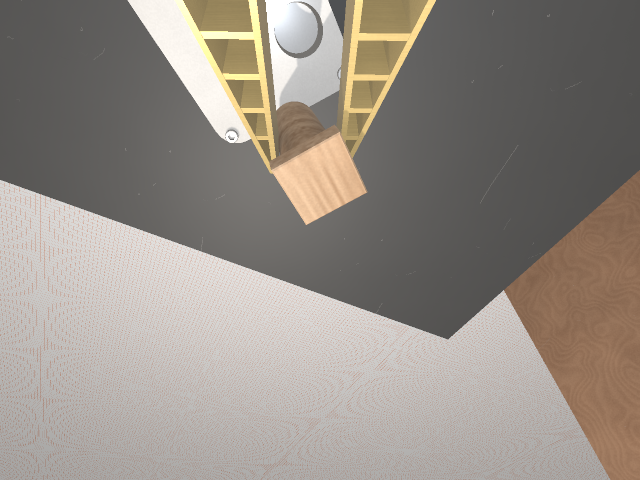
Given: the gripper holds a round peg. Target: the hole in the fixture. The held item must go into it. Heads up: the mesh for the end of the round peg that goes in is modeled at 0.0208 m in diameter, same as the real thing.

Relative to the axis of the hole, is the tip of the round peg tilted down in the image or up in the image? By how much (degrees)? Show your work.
Tip at (293, 123)
50 mm back along its center line: (315, 167)
If it were straight, that would be at (300, 162)
The difference has a component of 6.1 px down in the image
At about 2.73 px/mm, that's 6.1 / 2.73 = 2.2 mm
Its tail end leans asin(2.2 / 50) = 3° that way, so its tip points up in the image
=> up, 3°
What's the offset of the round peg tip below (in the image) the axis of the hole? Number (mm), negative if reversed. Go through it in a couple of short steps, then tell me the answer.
Tip at (293, 123), hole at (298, 30)
Gap along the axis ≈ 8.1 mm
Pushed straight in, it lands at (293, 119)
Its miss has a component of 88.1 px down in the image
Scale that way ≈ 2.39 px/mm
Offset = 88.1 / 2.39 = 36.9 mm
=> 36.9
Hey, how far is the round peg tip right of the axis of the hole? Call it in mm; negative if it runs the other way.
-4.0
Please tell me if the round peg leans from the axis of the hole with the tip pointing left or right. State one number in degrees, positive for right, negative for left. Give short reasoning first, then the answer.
Tip at (293, 123)
50 mm back along its center line: (315, 167)
If it were straight, that would be at (300, 162)
The difference has a component of 14.8 px right
At about 2.86 px/mm, that's 14.8 / 2.86 = 5.2 mm
Its tail end leans asin(5.2 / 50) = 6° that way, so its tip points left
=> -6
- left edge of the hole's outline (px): (274, 31)
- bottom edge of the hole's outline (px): (299, 58)
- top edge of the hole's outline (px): (297, 1)
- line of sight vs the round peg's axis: 19°
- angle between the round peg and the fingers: 67°
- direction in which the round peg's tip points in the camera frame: [-0.21, -0.57, 0.79]
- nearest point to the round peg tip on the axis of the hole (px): (299, 31)
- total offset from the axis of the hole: 37.0 mm
